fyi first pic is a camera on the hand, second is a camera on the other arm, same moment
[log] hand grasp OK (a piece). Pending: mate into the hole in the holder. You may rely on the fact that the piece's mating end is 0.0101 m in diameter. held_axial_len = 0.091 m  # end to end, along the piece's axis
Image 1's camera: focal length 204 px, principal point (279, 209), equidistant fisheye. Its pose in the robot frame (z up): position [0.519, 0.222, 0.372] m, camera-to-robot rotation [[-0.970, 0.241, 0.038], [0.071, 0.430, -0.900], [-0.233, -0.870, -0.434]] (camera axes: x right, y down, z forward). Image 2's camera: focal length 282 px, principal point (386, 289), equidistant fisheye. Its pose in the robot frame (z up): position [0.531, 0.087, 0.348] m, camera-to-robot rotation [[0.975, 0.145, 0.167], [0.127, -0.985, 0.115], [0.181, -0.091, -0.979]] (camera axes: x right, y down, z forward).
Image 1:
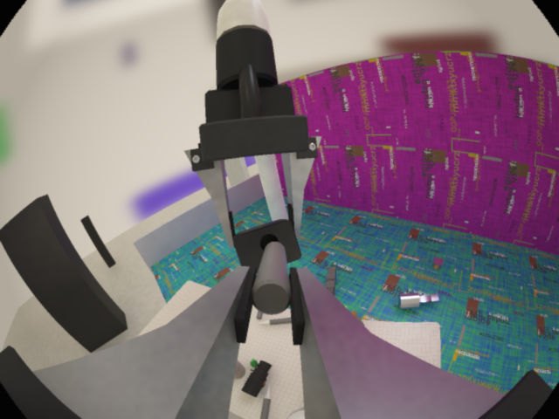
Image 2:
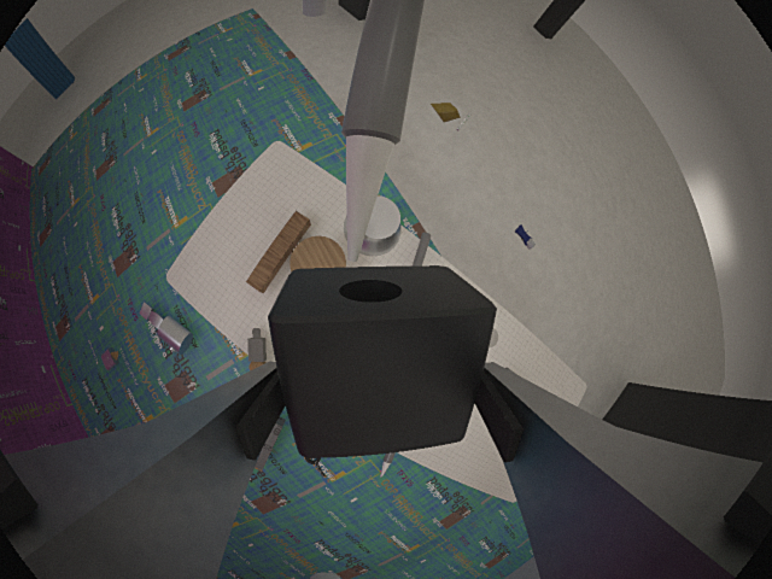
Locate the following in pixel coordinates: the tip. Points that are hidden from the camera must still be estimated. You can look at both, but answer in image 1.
(275, 243)

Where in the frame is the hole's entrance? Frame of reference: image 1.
(269, 243)

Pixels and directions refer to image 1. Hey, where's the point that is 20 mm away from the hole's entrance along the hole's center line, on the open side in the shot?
(271, 246)

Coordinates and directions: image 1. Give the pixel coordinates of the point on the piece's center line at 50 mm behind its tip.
(274, 262)

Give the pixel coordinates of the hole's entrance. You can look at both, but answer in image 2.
(370, 289)

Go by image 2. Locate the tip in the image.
(352, 260)

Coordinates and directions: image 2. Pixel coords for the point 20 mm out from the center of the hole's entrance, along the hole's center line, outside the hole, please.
(372, 199)

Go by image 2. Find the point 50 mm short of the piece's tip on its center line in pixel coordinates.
(387, 45)

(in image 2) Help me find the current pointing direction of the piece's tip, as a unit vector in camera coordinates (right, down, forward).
[-0.15, 0.94, 0.31]

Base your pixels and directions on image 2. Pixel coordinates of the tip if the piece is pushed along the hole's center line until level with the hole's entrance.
(352, 289)

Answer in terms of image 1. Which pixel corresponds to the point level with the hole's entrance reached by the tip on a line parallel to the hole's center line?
(274, 242)

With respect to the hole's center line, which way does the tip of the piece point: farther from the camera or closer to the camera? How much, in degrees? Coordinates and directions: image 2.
Closer, 2°

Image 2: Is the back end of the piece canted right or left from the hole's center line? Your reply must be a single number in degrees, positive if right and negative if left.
7

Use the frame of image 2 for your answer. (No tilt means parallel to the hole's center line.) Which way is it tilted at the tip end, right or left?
left
